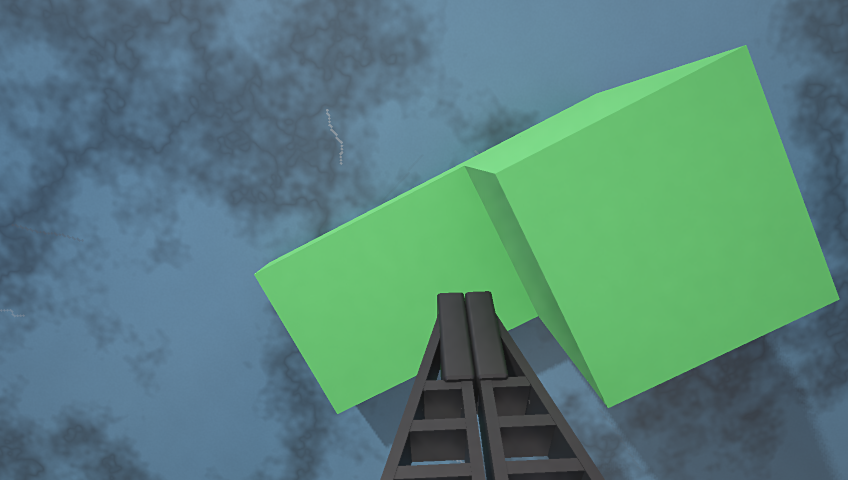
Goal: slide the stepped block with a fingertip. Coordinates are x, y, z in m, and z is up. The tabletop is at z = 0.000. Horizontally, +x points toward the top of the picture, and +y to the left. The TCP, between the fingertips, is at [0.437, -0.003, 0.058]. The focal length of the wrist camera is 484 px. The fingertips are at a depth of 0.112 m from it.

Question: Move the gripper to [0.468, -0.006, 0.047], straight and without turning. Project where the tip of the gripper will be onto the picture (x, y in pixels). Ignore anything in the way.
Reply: [472, 173]

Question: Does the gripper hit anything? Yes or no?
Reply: Yes

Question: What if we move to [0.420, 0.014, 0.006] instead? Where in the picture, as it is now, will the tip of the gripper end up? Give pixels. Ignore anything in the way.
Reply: [398, 311]

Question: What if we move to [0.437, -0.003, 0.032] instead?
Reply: [454, 282]

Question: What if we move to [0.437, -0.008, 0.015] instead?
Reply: [466, 267]

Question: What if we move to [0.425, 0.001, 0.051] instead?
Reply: [442, 347]

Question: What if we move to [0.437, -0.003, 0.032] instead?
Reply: [454, 281]
